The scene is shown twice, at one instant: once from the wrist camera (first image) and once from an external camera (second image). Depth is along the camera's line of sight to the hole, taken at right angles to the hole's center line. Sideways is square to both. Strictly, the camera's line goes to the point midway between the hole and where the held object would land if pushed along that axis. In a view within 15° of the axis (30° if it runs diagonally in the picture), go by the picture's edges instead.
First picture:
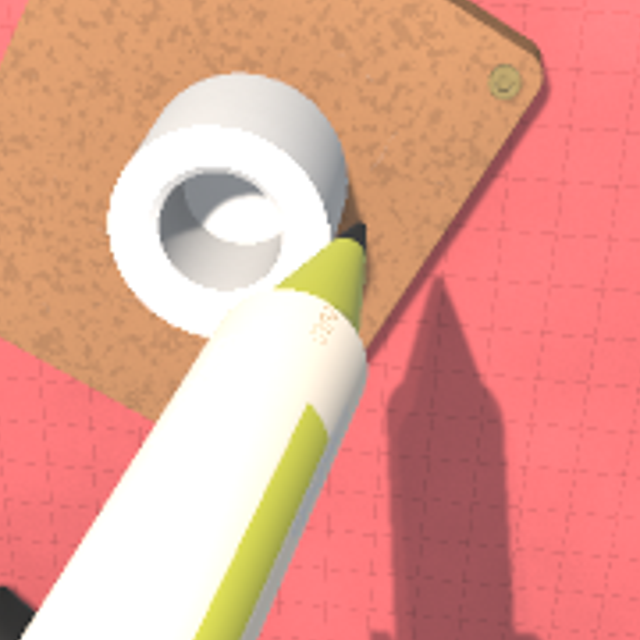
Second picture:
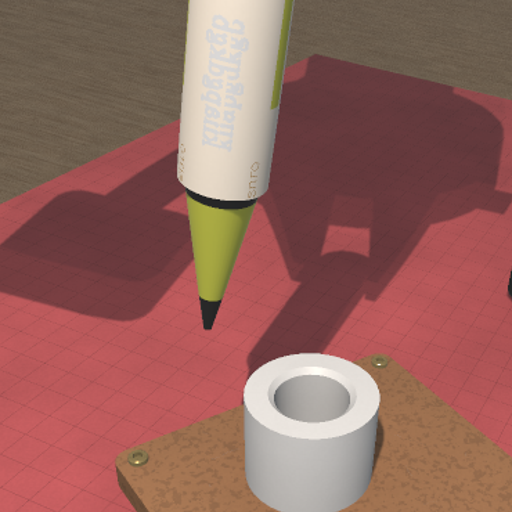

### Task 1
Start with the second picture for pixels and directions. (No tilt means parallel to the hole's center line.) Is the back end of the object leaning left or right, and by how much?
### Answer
Right, 7°
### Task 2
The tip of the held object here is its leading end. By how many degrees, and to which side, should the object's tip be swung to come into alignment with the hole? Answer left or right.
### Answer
7 degrees, right
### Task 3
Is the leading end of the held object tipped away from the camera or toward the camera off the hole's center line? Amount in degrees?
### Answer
Away, 1 degree
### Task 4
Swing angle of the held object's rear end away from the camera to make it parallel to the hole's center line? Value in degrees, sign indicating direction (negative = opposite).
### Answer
1
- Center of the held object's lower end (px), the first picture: x=360, y=227
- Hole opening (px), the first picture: x=218, y=237
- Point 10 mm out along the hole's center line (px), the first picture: x=206, y=263
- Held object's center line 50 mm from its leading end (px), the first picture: x=263, y=412
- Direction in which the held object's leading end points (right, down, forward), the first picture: [0.22, -0.59, 0.78]
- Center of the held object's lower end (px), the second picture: x=207, y=328
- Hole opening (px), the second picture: x=312, y=393
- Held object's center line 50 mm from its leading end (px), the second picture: x=228, y=125
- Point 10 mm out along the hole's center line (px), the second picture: x=314, y=361
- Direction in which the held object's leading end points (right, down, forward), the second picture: [-0.22, 0.78, 0.58]
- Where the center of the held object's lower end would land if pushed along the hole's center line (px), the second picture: x=210, y=387
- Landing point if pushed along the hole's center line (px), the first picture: x=372, y=181
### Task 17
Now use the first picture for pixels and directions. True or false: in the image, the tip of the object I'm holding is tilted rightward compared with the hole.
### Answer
True
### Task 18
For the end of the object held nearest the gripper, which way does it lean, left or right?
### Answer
left
